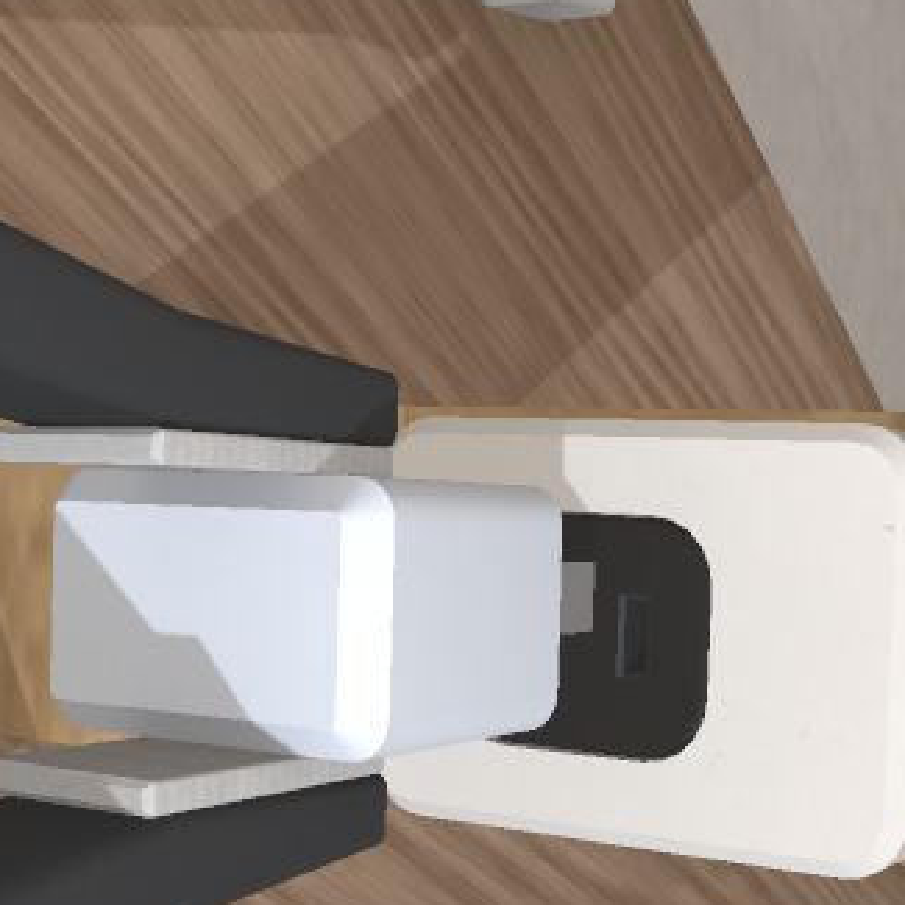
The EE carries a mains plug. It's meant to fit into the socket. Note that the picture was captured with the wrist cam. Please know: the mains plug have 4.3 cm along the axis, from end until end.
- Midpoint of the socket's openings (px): (576, 633)
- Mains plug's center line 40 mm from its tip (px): (215, 608)
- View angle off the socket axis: 33 degrees
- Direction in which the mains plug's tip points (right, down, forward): [0.43, -0.01, 0.90]
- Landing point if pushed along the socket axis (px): (561, 591)

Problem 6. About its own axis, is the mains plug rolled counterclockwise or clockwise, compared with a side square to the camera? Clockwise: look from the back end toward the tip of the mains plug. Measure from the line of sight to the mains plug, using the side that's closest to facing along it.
Clockwise

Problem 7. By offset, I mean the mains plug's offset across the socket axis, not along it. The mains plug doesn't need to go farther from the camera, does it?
No, it doesn't.

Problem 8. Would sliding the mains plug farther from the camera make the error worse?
Yes

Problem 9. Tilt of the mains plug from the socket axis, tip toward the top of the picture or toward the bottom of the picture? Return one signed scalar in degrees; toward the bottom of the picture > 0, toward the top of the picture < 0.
0
